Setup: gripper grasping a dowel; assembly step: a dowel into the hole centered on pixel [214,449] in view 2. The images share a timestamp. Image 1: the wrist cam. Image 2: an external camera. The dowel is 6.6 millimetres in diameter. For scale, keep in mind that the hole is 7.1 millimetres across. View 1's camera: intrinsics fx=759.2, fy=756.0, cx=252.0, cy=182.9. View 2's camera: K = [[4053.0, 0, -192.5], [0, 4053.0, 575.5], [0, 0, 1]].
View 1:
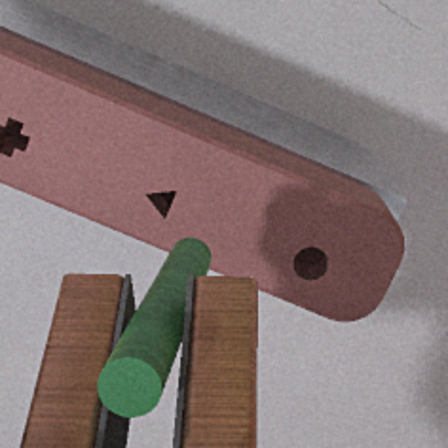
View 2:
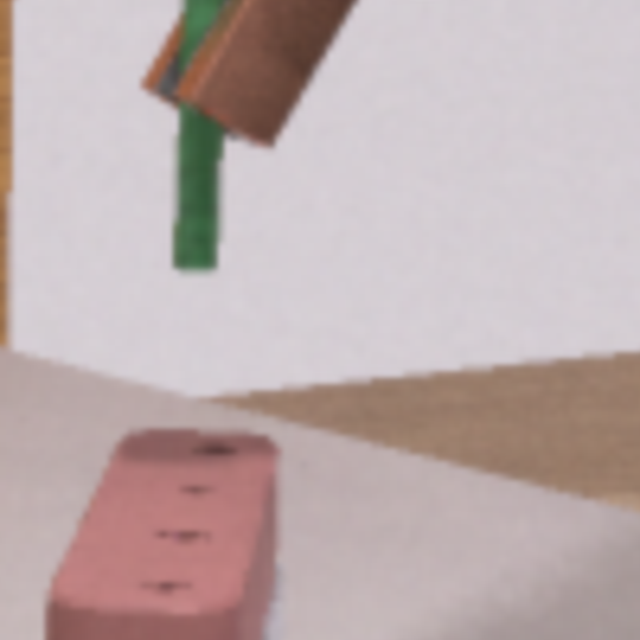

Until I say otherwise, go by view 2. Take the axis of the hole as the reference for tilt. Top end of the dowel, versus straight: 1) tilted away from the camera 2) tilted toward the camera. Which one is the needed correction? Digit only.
1
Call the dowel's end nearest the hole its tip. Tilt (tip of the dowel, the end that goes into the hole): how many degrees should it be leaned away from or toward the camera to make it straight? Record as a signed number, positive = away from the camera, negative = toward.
-2°
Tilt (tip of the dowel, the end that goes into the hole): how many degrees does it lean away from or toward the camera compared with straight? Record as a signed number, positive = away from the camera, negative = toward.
2°
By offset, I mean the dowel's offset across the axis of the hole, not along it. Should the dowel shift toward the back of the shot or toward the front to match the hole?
Toward the back
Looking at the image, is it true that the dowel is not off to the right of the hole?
Yes
